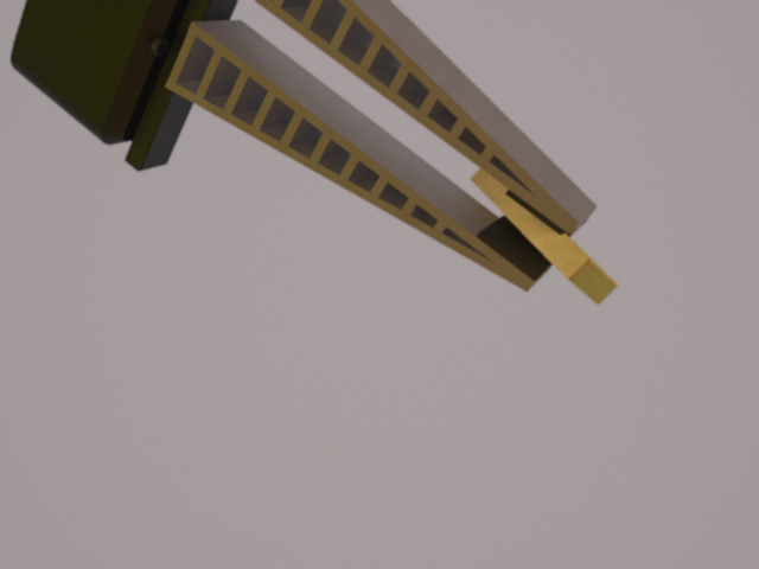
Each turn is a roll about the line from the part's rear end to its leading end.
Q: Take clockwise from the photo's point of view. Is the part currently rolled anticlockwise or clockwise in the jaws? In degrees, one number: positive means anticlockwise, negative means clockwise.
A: -19.9

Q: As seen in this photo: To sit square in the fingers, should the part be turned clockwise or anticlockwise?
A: Anticlockwise

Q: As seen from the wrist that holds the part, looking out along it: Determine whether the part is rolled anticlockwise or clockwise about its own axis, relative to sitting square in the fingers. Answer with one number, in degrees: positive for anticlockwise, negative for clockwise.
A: 19.9

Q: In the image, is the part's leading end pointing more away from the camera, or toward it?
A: Toward
